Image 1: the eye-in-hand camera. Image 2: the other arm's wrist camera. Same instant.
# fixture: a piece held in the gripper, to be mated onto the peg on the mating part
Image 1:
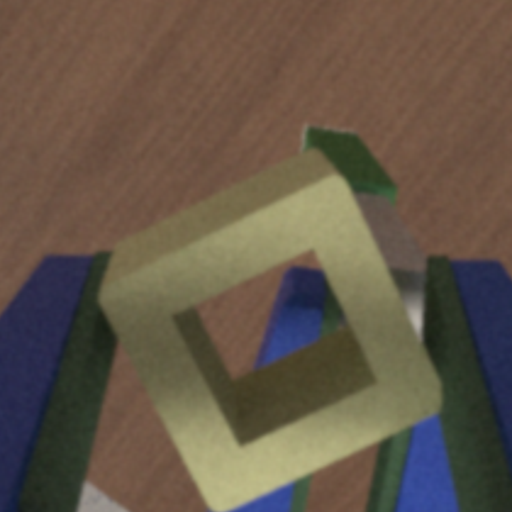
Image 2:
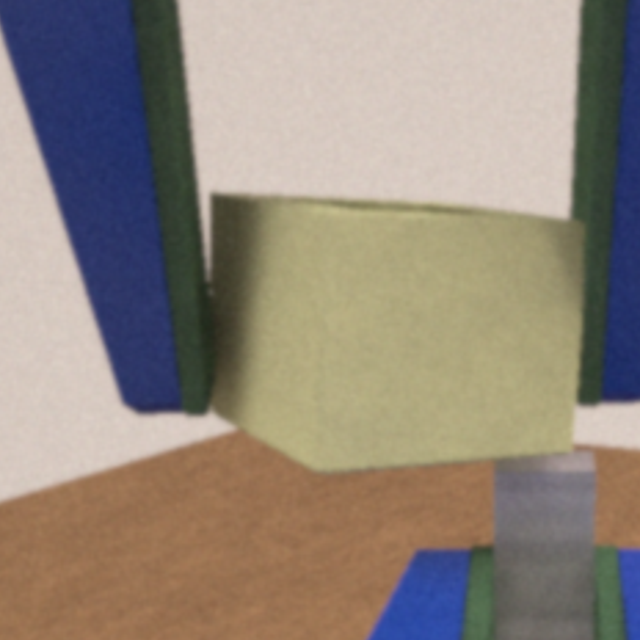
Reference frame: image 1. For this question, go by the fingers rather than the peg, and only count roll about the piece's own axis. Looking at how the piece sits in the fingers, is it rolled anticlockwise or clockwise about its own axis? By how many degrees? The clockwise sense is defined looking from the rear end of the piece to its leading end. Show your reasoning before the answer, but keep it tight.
Across its leading end, its midline runs from [161, 344] to [366, 246]
Square in the fingers, that would run from [149, 296] to [376, 295]
So it's rolled about 26° anticlockwise
So: 26 degrees anticlockwise
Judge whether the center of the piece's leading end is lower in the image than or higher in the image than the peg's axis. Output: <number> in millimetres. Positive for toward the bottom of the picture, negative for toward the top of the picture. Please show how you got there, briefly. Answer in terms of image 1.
Leading end at [263, 296], peg at [390, 307]
Gap along the axis ≈ 2.4 mm
Pushed straight on, it lands at [263, 290]
Its miss has a component of 15.8 px toward the top of the picture
Scale that way ≈ 9.27 px/mm
Offset = 15.8 / 9.27 = 1.7 mm
So: -1.7
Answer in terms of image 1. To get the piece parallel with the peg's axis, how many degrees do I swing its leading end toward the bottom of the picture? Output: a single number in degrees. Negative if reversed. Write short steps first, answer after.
Leading end at [263, 296]
10 mm back along its center line: [269, 322]
If it were straight, that would be at [262, 320]
The difference has a component of 1.7 px toward the bottom of the picture
At about 10.27 px/mm, that's 1.7 / 10.27 = 0.2 mm
Its rear end leans asin(0.2 / 10) = 1° that way, so its leading end points toward the top of the picture
So: 1
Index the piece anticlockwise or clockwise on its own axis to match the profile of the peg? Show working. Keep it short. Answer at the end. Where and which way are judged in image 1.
Across its leading end, its midline runs from [161, 344] to [366, 246]
Matched to the peg, that would run from [150, 282] to [374, 309]
So it's rolled about 34° anticlockwise
So: Clockwise
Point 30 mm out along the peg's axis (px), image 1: [428, 400]
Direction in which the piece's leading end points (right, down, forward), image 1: [-0.03, -0.23, 0.97]
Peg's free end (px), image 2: [544, 460]
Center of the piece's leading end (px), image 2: [387, 433]
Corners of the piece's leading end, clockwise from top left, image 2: [207, 413], [439, 401], [577, 454], [318, 476]
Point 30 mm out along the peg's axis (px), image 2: [545, 90]
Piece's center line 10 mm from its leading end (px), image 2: [391, 315]
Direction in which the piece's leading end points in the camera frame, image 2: [-0.07, 0.95, 0.30]
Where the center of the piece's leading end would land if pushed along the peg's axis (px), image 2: [388, 461]
